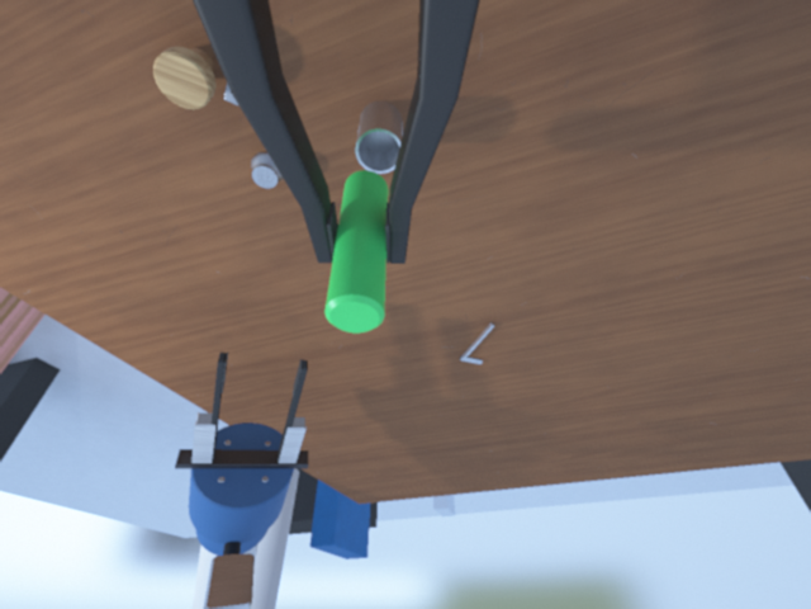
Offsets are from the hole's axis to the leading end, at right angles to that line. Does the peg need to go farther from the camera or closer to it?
Closer to the camera, by 7.1 mm.

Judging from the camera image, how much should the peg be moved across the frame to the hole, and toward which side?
4.6 mm toward the right

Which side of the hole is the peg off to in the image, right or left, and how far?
Left, 4.6 mm

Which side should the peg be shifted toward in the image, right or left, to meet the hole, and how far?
Right, 4.6 mm
